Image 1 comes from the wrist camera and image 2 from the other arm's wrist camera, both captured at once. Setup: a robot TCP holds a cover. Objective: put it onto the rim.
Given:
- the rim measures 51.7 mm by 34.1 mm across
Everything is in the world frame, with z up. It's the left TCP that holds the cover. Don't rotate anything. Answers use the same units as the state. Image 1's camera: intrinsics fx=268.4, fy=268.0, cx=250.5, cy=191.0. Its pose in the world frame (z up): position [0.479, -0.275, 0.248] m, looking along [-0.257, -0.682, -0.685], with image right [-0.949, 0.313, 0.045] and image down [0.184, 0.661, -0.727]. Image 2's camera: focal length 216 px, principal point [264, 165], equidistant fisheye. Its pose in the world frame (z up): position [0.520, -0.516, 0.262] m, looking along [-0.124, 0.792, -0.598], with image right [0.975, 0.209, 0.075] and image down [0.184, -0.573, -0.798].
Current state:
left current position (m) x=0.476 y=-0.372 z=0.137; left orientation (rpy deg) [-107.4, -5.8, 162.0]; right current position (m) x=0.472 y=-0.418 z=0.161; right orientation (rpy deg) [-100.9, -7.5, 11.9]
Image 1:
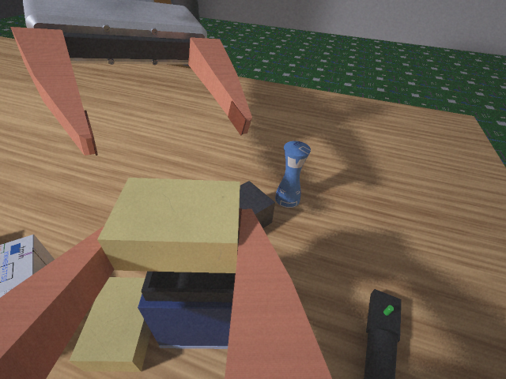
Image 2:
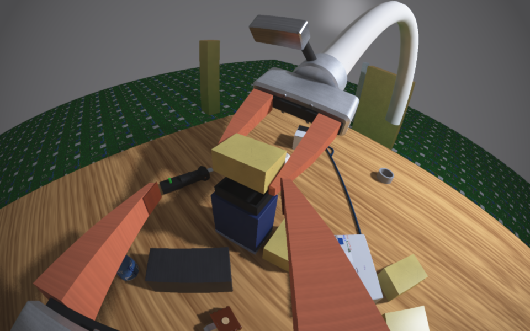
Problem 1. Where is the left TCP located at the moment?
x=0.476 y=-0.372 z=0.137
